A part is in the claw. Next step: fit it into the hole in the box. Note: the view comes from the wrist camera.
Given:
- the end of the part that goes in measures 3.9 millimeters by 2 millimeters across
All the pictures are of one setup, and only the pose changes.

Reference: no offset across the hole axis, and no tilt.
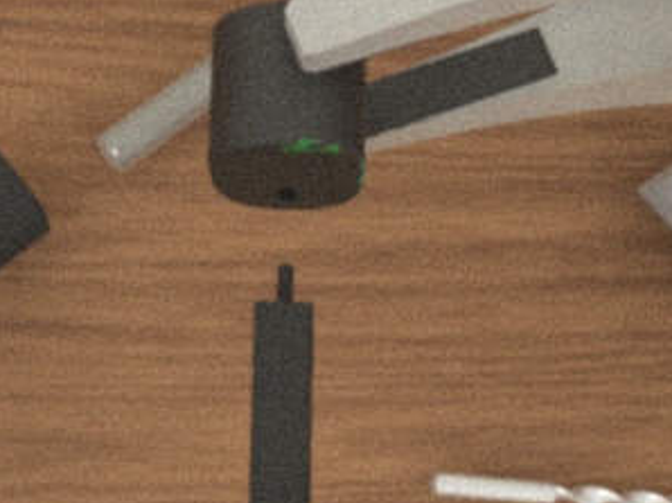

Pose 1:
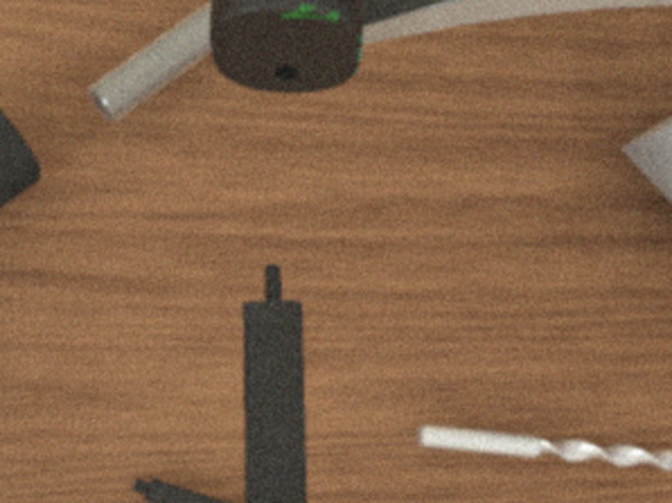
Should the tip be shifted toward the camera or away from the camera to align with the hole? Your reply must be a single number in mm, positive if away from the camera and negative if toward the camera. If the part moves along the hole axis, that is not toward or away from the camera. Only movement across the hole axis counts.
0.2

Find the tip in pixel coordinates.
(272, 268)

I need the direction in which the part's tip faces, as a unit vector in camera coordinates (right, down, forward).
[-0.03, -0.98, 0.20]
